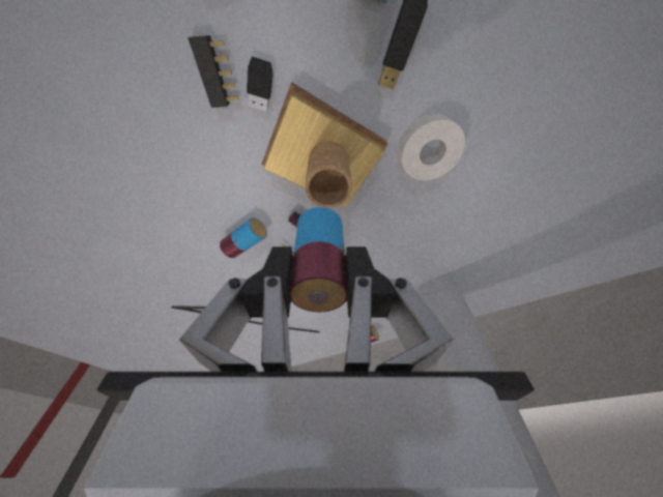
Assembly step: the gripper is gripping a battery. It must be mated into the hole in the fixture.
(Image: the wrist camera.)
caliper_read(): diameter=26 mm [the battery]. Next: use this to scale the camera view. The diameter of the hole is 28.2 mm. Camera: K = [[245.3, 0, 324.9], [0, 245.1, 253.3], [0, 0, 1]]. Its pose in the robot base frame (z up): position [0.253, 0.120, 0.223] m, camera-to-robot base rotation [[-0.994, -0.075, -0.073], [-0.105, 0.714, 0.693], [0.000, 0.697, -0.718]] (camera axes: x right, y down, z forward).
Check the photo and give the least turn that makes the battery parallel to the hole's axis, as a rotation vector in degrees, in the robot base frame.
[0, 0, 0]

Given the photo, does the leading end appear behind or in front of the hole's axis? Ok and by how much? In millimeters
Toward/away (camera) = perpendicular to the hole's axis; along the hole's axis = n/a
1 mm in front

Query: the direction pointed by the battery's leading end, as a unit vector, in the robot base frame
[0.00, 0.00, -1.00]

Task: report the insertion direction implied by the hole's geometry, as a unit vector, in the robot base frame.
[0.00, 0.00, -1.00]

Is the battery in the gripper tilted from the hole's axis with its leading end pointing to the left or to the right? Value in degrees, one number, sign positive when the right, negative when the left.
0

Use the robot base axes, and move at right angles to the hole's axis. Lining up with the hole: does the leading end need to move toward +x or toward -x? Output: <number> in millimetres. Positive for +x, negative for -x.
-5

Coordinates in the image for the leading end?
(320, 225)

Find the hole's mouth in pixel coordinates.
(328, 188)

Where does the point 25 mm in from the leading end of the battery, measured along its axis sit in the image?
(319, 255)

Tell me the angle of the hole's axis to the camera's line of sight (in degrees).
29

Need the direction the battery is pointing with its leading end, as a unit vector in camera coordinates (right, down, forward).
[0.00, -0.70, 0.72]

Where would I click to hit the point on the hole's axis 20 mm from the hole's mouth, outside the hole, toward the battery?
(328, 203)

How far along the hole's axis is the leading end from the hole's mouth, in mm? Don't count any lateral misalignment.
45 mm

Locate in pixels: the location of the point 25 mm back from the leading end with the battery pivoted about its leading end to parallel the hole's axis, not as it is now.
(319, 255)

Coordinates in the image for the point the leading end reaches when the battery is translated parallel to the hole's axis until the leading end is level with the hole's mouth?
(321, 186)
